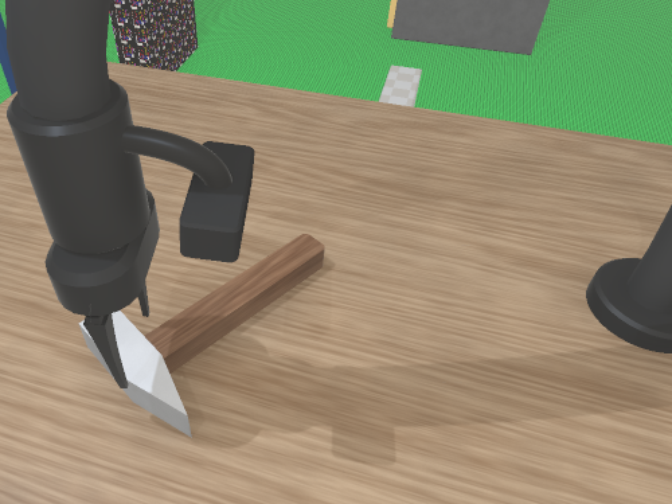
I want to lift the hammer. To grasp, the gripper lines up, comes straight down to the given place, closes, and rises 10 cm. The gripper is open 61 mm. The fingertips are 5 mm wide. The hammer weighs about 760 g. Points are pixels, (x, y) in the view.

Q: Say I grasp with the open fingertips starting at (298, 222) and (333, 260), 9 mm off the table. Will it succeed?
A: No
